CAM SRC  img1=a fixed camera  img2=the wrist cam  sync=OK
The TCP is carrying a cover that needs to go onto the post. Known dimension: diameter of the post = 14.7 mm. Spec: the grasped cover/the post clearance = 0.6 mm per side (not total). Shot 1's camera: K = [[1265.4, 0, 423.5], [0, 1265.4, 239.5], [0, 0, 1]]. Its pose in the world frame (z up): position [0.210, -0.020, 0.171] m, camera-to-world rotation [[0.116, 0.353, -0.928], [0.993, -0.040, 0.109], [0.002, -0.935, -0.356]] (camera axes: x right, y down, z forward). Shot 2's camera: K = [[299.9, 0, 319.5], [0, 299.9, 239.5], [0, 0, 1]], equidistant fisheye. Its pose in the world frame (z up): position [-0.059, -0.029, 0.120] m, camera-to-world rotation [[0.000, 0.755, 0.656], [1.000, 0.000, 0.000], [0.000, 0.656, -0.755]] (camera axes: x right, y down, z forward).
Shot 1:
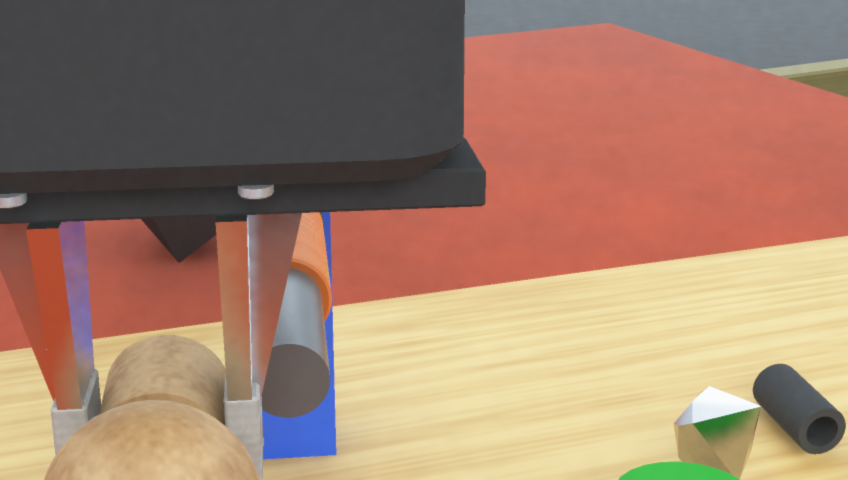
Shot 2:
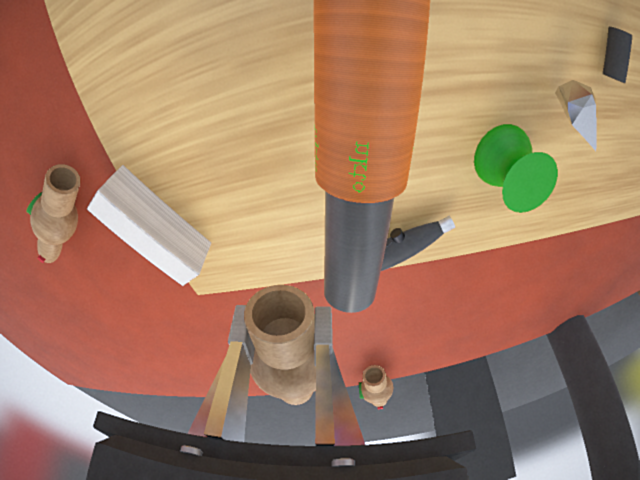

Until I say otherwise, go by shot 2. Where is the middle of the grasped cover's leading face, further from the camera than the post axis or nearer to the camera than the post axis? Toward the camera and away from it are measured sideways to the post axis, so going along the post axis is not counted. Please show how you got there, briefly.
Shot 2: leading end at (278, 311), post at (349, 291)
Shot 1: leading end at (168, 387), post at (288, 381)
Let g be the gap along the axis, d the offset away from shot 2's camera, and s the offset to the right in shot 2
s ≈ -20.6 mm
In shot 2 it looks 8.5 mm out along the axis: 0.64 g - 0.76 d - 0.15 s = 8.5
In shot 1 it looks 0.1 mm out along the axis: 0.45 g + 0.89 d + 0.03 s = 0.1
Solving: g = 5.9 mm, d = -2.2 mm
So: Nearer
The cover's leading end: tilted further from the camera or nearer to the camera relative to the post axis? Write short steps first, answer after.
Leading end at (278, 311)
50 mm back along its center line: (291, 372)
If it were straight, that would be at (291, 378)
The difference has a component of 5.2 px further from the camera
At about 2.08 px/mm, that's 5.2 / 2.08 = 2.5 mm
Its rear end leans asin(2.5 / 50) = 3° that way, so its leading end points nearer to the camera
So: Nearer
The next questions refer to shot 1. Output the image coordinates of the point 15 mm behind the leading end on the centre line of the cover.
(162, 435)
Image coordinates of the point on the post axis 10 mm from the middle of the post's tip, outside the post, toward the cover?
(289, 408)
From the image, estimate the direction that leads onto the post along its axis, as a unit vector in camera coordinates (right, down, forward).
[-0.12, -0.35, 0.93]
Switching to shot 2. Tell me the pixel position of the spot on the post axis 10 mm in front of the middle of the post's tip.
(347, 311)
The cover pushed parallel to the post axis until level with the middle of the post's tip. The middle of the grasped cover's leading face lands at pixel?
(276, 299)
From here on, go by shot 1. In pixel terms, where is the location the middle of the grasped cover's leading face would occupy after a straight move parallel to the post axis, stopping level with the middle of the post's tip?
(170, 372)
